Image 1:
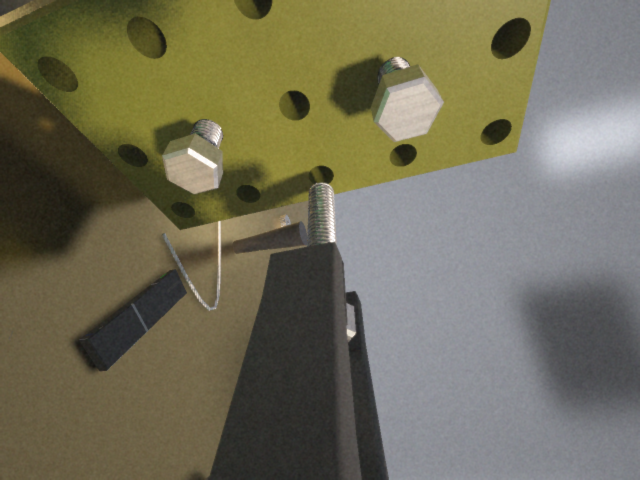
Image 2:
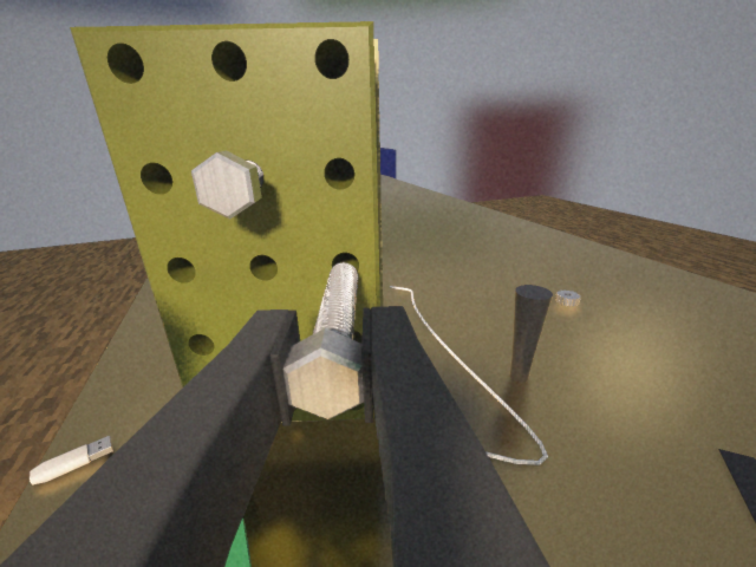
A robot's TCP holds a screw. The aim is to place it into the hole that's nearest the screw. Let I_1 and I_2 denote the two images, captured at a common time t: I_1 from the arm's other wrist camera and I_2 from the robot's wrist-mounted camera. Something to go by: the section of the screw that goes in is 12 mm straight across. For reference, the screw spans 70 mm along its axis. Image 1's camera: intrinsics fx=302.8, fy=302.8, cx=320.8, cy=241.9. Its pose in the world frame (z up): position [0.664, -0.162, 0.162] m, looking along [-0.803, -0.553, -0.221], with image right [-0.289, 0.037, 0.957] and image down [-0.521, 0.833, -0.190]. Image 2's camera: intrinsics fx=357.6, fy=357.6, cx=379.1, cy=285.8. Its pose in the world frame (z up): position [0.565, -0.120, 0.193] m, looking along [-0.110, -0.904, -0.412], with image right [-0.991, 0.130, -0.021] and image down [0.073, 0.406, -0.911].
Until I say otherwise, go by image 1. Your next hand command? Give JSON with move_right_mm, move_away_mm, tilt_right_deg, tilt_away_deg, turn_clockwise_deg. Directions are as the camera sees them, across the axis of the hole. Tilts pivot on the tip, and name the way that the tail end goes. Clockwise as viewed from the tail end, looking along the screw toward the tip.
{"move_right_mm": 0.0, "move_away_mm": -0.1, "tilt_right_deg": 0, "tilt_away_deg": 0, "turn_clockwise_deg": 0}
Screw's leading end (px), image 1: (321, 191)
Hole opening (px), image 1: (321, 176)
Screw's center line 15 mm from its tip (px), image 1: (321, 215)
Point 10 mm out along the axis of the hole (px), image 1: (321, 189)
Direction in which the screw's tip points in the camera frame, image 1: [-0.01, -0.77, 0.64]
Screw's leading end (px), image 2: (343, 275)
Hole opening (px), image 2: (345, 265)
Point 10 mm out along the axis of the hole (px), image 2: (344, 273)
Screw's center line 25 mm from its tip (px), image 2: (339, 302)
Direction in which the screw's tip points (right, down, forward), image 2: [-0.02, -0.41, 0.91]
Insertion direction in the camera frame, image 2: [-0.03, -0.41, 0.91]
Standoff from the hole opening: 12 mm
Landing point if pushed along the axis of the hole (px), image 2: (345, 265)
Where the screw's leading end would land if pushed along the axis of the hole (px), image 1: (321, 176)
